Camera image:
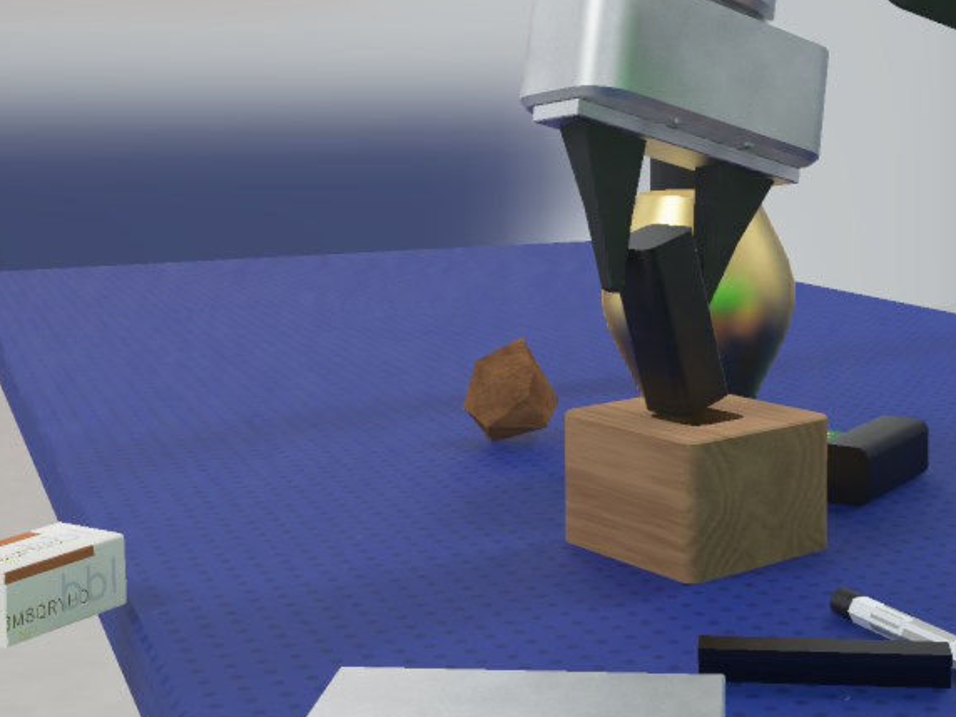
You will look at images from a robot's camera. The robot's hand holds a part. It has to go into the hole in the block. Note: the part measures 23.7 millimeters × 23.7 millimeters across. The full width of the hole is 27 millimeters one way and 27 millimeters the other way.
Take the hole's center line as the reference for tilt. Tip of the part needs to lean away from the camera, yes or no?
No

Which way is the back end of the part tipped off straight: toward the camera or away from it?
The back end is tipped toward the camera.

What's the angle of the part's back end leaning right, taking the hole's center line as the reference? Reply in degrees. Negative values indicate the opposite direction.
-12

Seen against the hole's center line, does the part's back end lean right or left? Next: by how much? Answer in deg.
Left, 12°

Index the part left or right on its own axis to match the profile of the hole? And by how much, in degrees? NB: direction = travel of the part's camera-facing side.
0°

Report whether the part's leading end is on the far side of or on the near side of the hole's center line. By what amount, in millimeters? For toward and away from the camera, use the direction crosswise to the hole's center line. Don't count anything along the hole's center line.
Unclear from this view: probably between 5.0 mm to the near side and 8.0 mm to the far side. A closer look or another angle would help.

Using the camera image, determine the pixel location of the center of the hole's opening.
(697, 416)

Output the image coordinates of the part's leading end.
(687, 400)

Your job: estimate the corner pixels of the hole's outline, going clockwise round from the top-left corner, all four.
(643, 415), (699, 405), (751, 416), (694, 427)

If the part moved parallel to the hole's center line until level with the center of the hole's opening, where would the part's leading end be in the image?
(687, 414)

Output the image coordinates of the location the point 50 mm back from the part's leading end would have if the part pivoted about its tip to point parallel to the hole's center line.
(686, 262)
